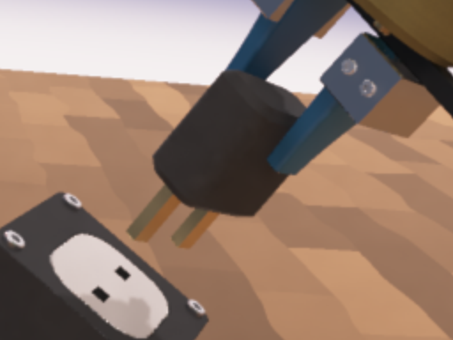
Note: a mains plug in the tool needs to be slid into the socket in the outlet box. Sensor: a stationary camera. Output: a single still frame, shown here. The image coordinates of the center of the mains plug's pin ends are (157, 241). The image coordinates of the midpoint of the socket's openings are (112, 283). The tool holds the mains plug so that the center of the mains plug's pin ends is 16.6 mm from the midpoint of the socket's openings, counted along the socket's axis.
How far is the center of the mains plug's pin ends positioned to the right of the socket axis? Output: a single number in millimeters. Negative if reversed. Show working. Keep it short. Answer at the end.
Tip at (157, 241), socket at (112, 283)
Gap along the axis ≈ 16.6 mm
Pushed straight in, it lands at (122, 283)
Its miss has a component of 8.3 px to the right
Scale that way ≈ 3.52 px/mm
Offset = 8.3 / 3.52 = 2.4 mm
Answer: 2.4

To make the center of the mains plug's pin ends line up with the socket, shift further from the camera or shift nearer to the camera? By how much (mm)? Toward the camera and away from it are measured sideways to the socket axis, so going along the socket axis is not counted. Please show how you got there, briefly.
Tip at (157, 241), socket at (112, 283)
Gap along the axis ≈ 16.6 mm
Pushed straight in, it lands at (122, 283)
Its miss has a component of 6.7 px further from the camera
Scale that way ≈ 1.35 px/mm
Offset = 6.7 / 1.35 = 5.0 mm
Answer: Nearer, 5.0 mm

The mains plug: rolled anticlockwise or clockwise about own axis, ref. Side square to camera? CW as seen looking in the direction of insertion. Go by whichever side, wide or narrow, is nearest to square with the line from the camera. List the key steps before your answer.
Across its tip, its midline runs from (153, 236) to (161, 246)
Square to the camera, that would run from (152, 236) to (163, 245)
So it's rolled about 29° clockwise
Answer: Clockwise

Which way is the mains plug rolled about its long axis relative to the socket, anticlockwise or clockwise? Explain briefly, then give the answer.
Across its tip, its midline runs from (153, 236) to (161, 246)
Matched to the socket, that would run from (152, 236) to (163, 245)
So it's rolled about 27° clockwise
Answer: Clockwise
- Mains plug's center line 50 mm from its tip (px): (269, 109)
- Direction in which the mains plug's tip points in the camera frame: [-0.62, 0.74, 0.24]
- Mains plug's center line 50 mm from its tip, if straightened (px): (268, 108)
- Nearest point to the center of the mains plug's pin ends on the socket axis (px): (147, 240)
